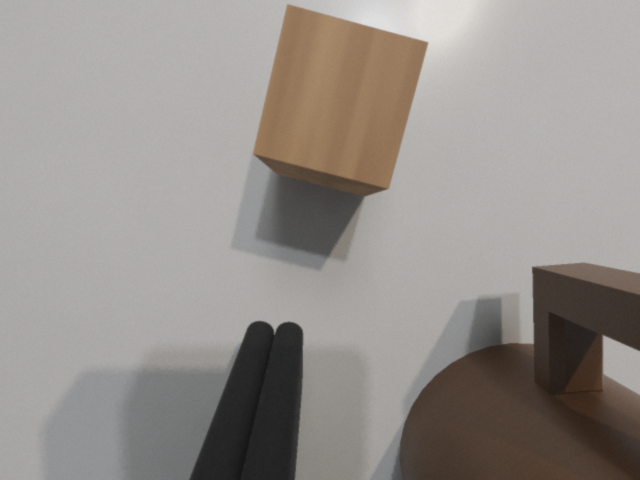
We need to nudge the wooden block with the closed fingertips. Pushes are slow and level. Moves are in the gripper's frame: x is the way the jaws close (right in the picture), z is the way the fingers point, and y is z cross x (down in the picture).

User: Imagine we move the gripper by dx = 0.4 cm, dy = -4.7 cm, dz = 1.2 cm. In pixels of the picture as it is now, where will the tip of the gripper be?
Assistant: [295, 160]

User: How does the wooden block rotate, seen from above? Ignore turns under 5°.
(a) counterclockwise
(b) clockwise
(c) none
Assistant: b

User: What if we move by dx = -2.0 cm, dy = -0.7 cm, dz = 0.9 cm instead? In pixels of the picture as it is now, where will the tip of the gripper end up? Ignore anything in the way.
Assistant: [209, 307]

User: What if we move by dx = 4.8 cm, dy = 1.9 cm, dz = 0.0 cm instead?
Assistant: [451, 417]

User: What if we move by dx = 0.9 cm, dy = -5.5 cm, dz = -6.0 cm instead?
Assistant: [283, 85]
